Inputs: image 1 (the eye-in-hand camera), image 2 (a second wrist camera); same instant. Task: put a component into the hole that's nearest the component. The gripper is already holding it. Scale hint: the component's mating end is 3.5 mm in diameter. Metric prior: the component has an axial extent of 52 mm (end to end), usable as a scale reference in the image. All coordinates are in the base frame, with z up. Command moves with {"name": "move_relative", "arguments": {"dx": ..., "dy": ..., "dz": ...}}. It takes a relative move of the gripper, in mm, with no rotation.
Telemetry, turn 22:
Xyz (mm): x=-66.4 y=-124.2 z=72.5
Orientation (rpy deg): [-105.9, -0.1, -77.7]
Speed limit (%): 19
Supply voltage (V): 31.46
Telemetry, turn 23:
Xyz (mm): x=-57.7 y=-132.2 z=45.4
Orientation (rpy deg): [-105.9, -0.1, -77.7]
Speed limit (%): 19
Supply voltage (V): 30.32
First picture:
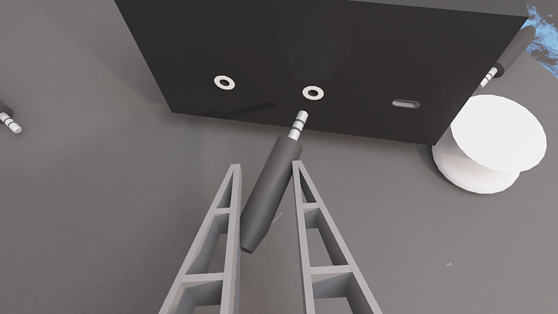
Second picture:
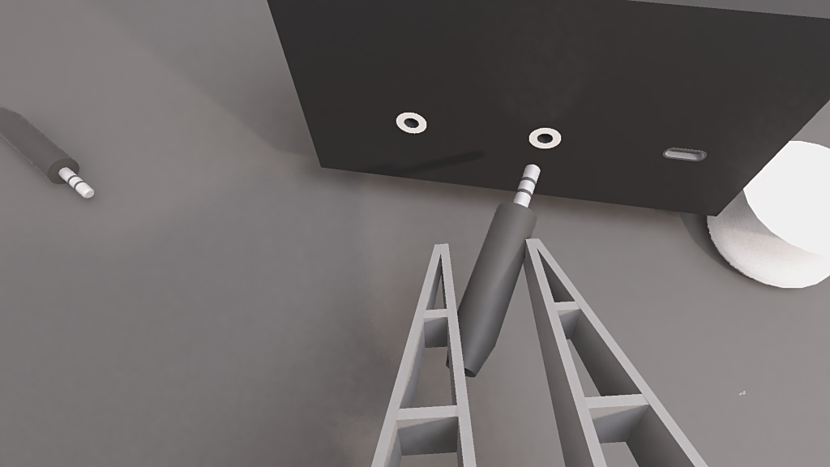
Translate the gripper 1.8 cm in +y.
{"name": "move_relative", "arguments": {"dx": 0.0, "dy": 18.0, "dz": 0.0}}
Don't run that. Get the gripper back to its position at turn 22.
{"name": "move_relative", "arguments": {"dx": -8.7, "dy": 8.0, "dz": 27.1}}
